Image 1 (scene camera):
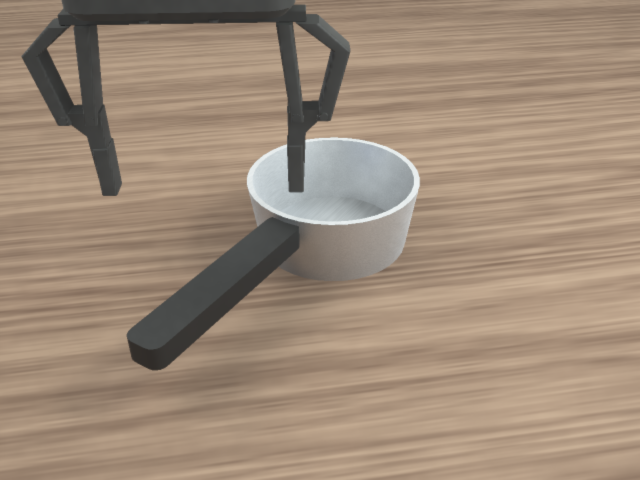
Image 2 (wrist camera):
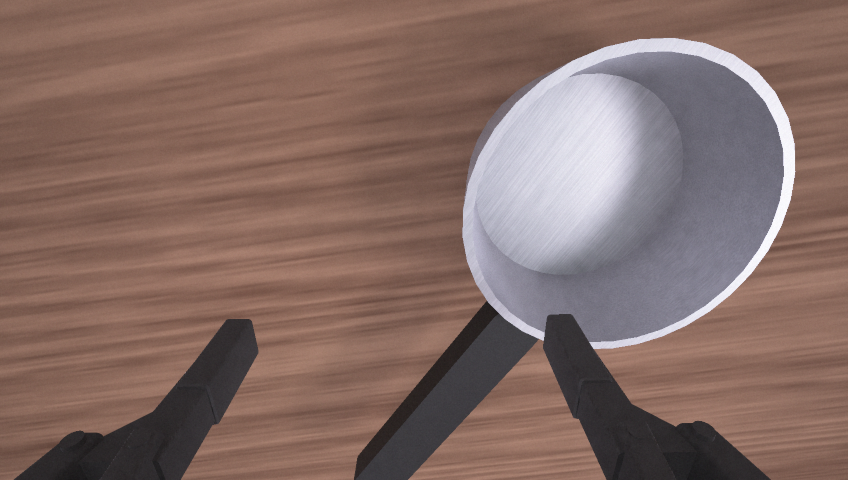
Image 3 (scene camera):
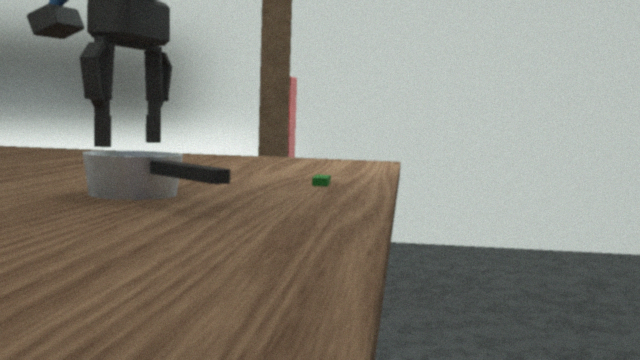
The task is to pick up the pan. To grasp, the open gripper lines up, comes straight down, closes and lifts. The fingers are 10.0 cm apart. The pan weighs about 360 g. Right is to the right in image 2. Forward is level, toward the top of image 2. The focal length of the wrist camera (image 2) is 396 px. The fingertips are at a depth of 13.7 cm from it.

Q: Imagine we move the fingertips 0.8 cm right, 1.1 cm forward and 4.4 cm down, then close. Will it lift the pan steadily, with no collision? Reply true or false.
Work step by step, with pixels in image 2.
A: Open fingertips: (307, 252) and (536, 248)
Their height above the table: 1.8 cm
Way in: clear.
The fingers overlap it by 2.9 cm from their tips.
Width at the pads: 1.2 cm
Once gripped, the pads press on it about 10° from head-on.
Weight: about 360 g
Center of mass: (573, 215), 4.2 cm horizontally from the middle of where it's gripped
That's more twist than the pads can resist.
Answer: false

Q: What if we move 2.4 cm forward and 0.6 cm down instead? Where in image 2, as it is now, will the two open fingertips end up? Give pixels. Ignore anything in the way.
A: (250, 266) and (548, 262)

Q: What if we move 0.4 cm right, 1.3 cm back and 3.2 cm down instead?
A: (298, 314) and (529, 310)

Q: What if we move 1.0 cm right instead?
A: (285, 336) and (574, 331)

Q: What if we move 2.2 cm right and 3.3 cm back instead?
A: (328, 406) and (590, 402)

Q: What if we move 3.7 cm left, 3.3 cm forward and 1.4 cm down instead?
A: (148, 232) and (438, 228)

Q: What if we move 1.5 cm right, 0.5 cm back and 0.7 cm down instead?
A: (305, 335) and (576, 331)

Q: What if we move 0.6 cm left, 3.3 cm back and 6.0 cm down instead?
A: (299, 315) and (491, 313)
